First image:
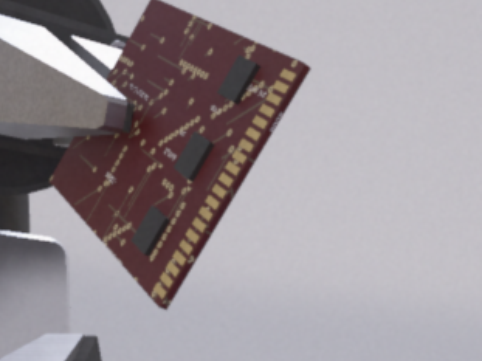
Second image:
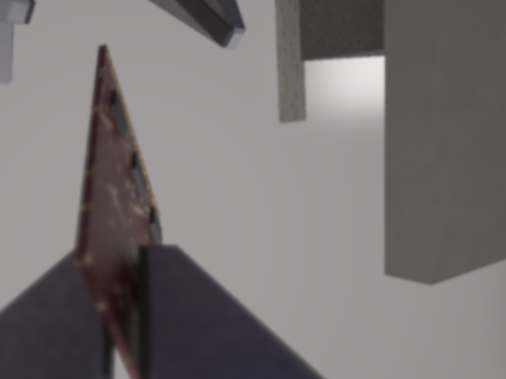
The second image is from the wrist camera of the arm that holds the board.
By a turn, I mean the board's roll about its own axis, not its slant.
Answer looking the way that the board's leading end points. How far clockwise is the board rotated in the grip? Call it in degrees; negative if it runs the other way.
-16

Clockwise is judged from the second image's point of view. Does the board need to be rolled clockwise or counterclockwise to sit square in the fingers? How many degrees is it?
16° clockwise
